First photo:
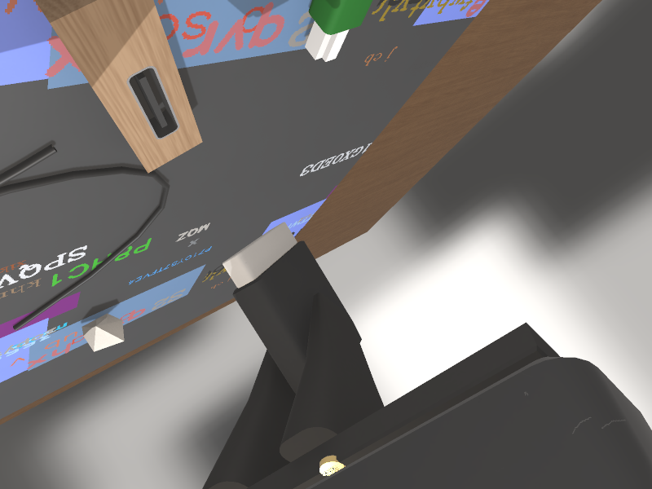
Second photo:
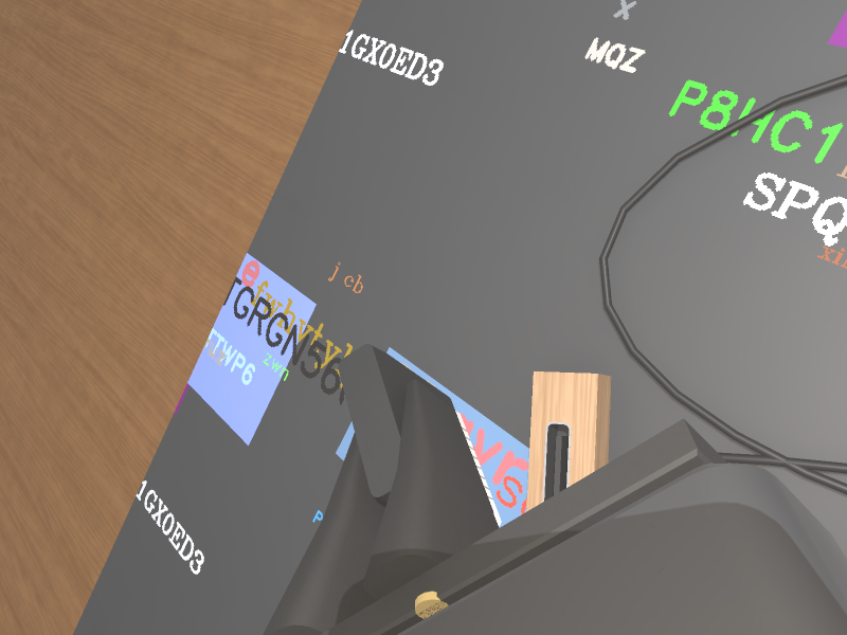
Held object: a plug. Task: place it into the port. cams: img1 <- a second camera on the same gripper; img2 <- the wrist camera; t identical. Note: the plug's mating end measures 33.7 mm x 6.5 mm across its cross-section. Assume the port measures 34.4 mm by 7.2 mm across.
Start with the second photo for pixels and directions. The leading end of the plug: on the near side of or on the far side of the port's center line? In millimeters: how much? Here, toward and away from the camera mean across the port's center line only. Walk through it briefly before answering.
The second photo: leading end at [469, 470], port at [556, 479]
The first photo: leading end at [256, 240], port at [155, 106]
Let g be the gap along the axis, d the offset away from the second photo's camera, and s the offset downward in the second photo
s ≈ -4.8 mm
In the second photo it looks 21.5 mm out along the axis: 0.41 g + 0.91 d + 0.02 s = 21.5
In the first photo it looks 44.0 mm out along the axis: 0.85 g - 0.06 d - 0.52 s = 44.0
Solving: g = 48.9 mm, d = 1.7 mm
Final answer: Far side, 1.7 mm
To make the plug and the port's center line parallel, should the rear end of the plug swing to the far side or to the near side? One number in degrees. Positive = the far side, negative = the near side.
4
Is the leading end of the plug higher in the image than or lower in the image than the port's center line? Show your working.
Leading end at [469, 470], port at [556, 479]
Gap along the axis ≈ 48.9 mm
Pushed straight in, it lands at [549, 464]
Its miss has a component of 15.6 px toward the top of the picture
Scale that way ≈ 3.26 px/mm
Offset = 15.6 / 3.26 = 4.8 mm
Final answer: Higher
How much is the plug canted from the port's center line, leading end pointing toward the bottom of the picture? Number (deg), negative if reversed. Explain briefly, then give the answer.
Leading end at [469, 470]
30 mm back along its center line: [408, 435]
If it were straight, that would be at [400, 475]
The difference has a component of 38.5 px toward the top of the picture
At about 4.54 px/mm, that's 38.5 / 4.54 = 8.5 mm
Its rear end leans asin(8.5 / 30) = 16° that way, so its leading end points toward the bottom of the picture
Final answer: 16
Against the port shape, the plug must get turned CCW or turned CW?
CW
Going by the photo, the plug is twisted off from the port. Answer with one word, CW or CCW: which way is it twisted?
CCW
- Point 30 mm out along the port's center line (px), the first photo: [210, 187]
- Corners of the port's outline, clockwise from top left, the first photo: [127, 78], [152, 65], [178, 128], [158, 139]
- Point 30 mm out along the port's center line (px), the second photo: [511, 484]
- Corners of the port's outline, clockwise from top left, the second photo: [548, 423], [569, 425], [564, 538], [542, 534]
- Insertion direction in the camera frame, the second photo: [0.57, 0.14, 0.81]
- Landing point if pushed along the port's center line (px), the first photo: [166, 109]
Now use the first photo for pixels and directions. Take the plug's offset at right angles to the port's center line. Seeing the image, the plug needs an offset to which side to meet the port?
The left
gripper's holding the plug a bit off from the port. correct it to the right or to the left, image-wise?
to the left
